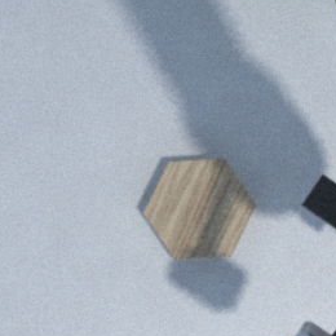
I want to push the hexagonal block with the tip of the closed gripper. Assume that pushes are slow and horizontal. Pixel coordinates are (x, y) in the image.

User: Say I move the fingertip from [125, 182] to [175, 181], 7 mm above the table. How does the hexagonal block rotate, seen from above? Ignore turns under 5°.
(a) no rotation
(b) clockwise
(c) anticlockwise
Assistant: b
